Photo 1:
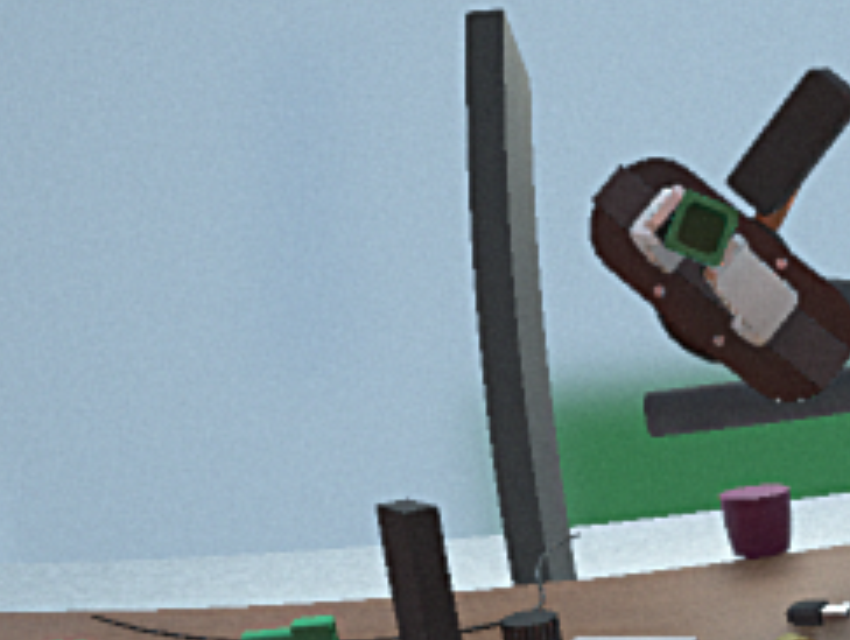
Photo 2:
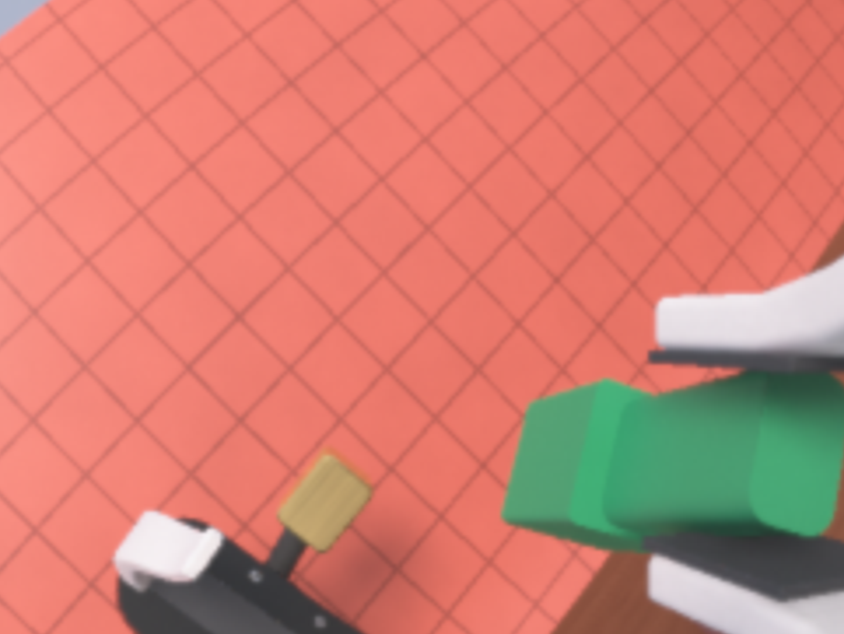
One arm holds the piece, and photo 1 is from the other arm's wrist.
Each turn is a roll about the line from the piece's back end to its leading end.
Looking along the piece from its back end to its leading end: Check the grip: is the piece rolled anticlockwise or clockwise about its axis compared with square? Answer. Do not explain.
clockwise
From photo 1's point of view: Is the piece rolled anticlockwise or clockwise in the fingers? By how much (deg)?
anticlockwise, 18.0°
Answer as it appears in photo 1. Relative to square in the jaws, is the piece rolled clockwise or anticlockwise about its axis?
anticlockwise
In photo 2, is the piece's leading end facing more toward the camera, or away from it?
away
